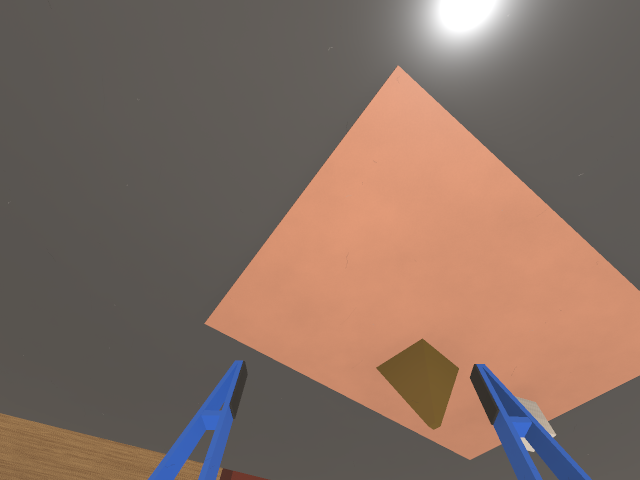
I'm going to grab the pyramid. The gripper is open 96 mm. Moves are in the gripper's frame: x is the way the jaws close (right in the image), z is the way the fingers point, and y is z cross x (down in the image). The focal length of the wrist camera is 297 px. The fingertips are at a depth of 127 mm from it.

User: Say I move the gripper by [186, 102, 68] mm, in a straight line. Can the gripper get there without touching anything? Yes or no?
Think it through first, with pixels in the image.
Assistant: Path of the gripper's tip: [357, 369] to [590, 385]
Height above the table: 88 mm to 19 mm
Nothing is in the way.
Answer: Yes

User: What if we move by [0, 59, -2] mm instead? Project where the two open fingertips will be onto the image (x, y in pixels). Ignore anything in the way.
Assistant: [261, 445] and [448, 450]

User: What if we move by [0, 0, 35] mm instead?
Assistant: [262, 311] and [444, 312]
